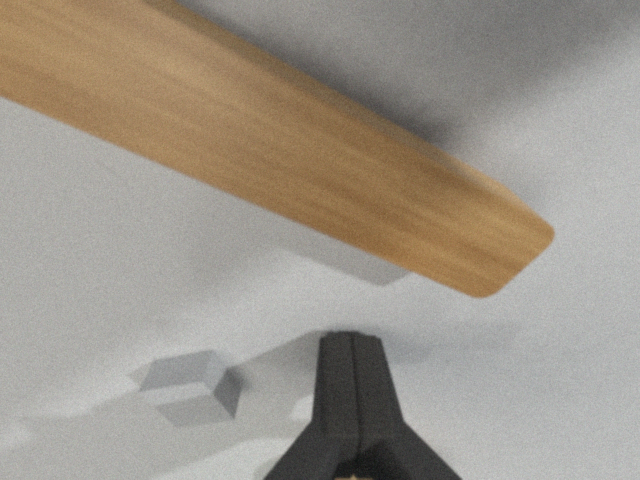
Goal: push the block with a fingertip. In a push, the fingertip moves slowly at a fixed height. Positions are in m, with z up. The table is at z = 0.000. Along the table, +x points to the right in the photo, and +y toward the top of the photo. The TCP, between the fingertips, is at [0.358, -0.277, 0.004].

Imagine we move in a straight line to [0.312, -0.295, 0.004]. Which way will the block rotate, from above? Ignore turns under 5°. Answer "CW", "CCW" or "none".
CW

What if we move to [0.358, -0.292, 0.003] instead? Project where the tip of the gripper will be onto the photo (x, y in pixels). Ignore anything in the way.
[346, 380]
